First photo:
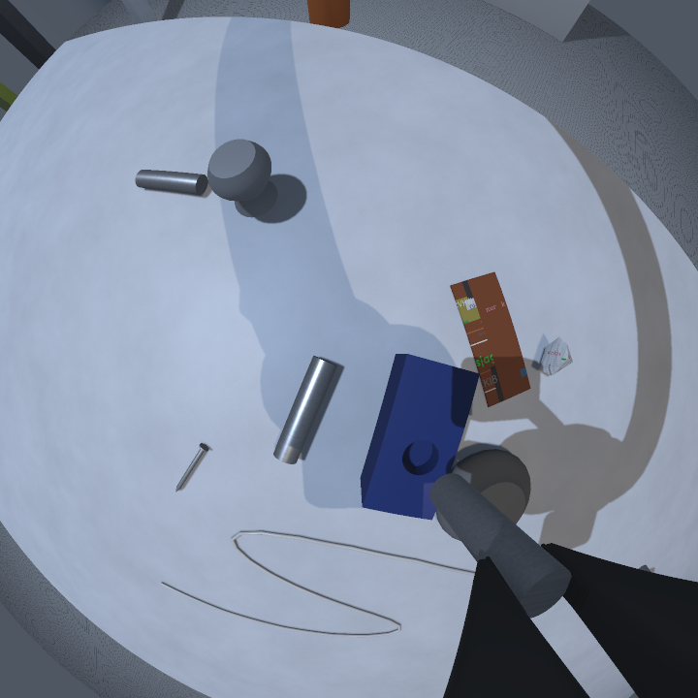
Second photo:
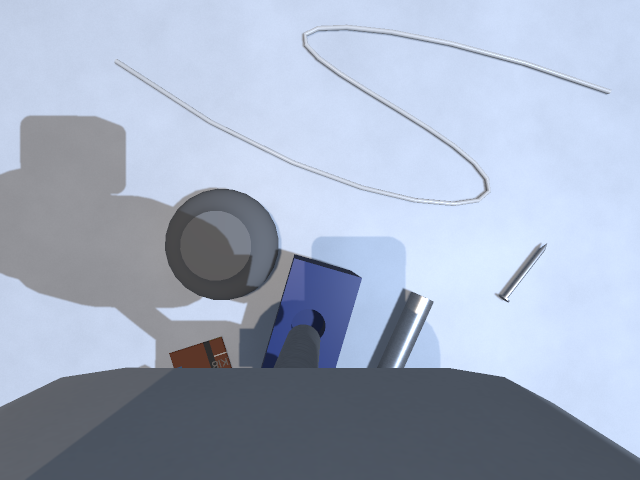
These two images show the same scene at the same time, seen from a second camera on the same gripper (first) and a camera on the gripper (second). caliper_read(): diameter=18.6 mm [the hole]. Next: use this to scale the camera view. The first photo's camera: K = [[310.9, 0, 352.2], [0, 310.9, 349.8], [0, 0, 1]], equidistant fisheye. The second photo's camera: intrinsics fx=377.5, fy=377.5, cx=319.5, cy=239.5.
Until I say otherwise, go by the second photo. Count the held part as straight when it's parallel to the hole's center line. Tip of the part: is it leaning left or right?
Right.
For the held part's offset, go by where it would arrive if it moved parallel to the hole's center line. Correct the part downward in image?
Yes
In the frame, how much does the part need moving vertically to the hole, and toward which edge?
2.2 mm, toward the bottom edge
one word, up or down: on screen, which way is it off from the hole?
up
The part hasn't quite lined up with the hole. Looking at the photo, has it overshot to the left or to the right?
It has overshot to the left.
